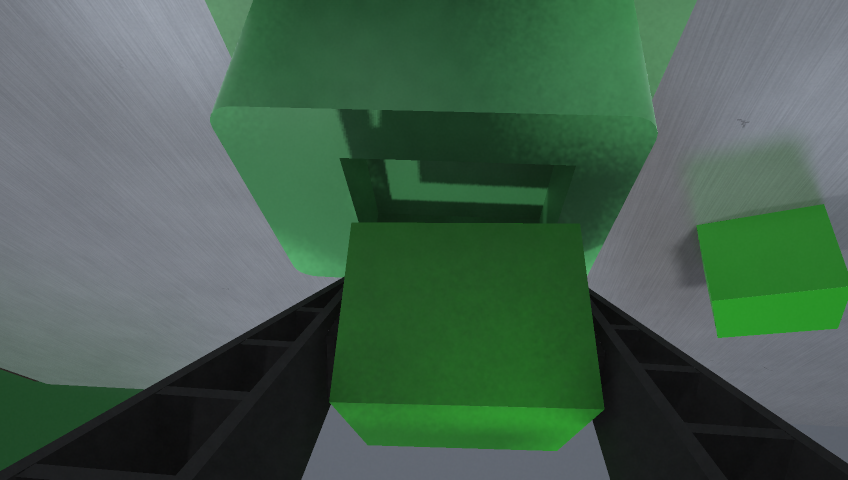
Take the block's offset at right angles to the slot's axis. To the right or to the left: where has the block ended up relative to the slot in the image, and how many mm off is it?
To the right, 2 mm
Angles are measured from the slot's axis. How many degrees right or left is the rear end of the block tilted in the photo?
2° right.
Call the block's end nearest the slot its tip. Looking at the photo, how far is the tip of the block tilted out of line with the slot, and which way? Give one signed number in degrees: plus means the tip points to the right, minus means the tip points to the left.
-2°
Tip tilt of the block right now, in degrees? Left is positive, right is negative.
+2°
